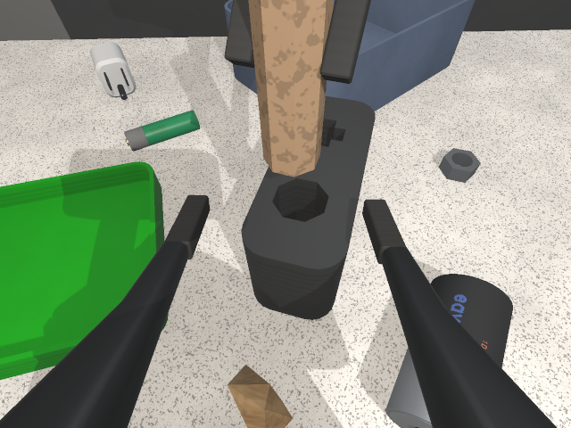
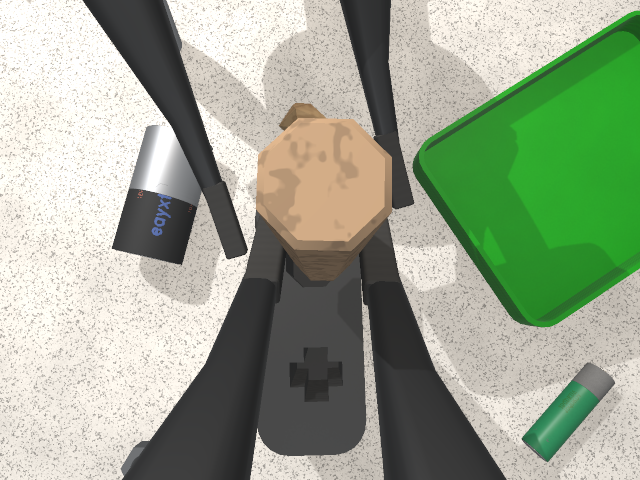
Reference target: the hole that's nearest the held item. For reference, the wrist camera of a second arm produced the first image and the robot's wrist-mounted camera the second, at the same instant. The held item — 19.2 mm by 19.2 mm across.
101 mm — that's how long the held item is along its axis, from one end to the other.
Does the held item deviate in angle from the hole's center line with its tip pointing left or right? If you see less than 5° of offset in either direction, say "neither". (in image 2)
neither
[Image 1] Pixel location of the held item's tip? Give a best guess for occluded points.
(291, 158)
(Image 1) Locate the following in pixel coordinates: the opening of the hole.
(300, 199)
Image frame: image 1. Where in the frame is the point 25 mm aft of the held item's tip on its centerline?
(291, 99)
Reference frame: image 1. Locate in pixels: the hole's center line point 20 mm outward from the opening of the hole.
(301, 164)
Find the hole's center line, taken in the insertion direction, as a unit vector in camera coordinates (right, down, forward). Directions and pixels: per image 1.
[0.02, 0.60, 0.80]
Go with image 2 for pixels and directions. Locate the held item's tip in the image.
(322, 253)
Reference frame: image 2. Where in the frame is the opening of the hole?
(313, 259)
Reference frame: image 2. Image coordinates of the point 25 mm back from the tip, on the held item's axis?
(322, 245)
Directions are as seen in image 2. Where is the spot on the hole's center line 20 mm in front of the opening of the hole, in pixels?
(312, 254)
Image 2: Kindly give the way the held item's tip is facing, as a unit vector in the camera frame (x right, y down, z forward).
[0.00, 0.13, 0.99]
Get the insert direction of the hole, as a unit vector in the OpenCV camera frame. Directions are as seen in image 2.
[0.01, 0.13, 0.99]
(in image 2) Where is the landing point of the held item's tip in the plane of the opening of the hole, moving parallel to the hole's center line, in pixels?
(322, 259)
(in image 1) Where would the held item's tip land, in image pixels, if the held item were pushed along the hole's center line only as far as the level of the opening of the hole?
(291, 197)
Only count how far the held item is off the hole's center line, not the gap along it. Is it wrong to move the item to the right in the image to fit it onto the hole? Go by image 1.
No
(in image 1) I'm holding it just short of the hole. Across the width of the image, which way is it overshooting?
To the left.
